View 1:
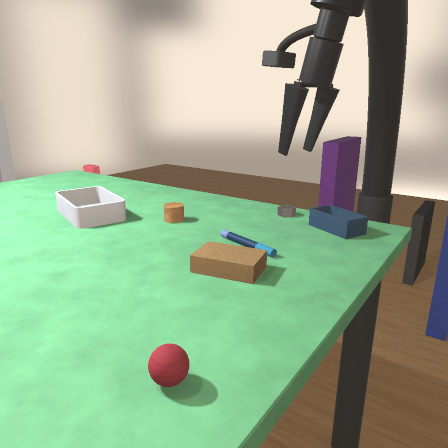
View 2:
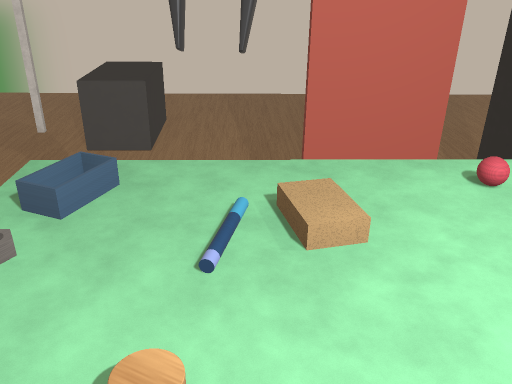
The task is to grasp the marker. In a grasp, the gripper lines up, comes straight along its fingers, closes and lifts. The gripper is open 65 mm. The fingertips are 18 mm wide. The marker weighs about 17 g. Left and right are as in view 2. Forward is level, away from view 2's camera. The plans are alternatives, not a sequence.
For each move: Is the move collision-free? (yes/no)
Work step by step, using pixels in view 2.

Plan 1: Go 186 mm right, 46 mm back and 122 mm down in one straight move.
Path of the gripper's tip: (210, 51) to (377, 173)
Height above the table: 185 mm to 63 mm
Nothing is in the way.
Answer: yes

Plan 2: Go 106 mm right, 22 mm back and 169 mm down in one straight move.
Path of the gripper's tip: (210, 51) to (301, 200)
Height above the table: 185 mm to 16 mm
After 183 mm, a finger hits the sponge at (321, 189).
Answer: no

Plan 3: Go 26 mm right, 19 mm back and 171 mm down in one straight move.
Path of the gripper's tip: (210, 51) to (235, 200)
Height above the table: 185 mm to 14 mm
Nothing is in the way.
Answer: yes

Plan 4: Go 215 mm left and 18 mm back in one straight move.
Path of the gripper's tip: (210, 51) to (4, 51)
Height above the table: 185 mm to 185 mm
Nothing is in the way.
Answer: yes
